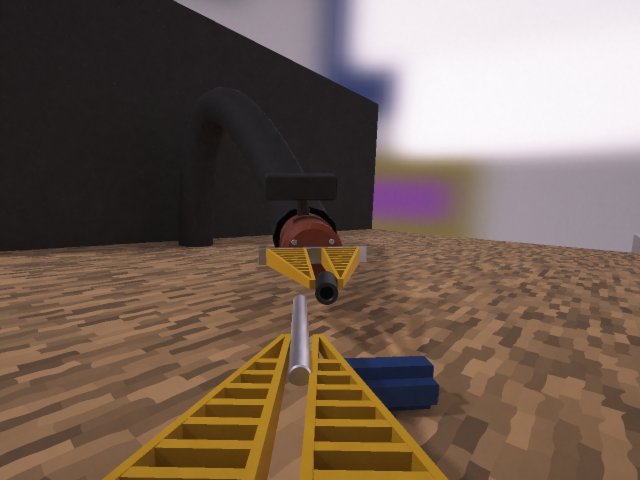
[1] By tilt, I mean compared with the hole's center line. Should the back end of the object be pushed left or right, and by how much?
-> Left, 3°
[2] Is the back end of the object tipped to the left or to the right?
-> right
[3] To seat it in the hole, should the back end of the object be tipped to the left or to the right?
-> left
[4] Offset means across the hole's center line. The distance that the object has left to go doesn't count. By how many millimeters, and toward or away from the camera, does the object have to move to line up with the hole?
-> 1.9 mm away from the camera.
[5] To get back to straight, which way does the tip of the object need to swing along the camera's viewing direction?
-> Toward the camera
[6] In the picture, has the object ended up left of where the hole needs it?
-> Yes
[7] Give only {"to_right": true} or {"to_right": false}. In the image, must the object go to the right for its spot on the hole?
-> {"to_right": true}
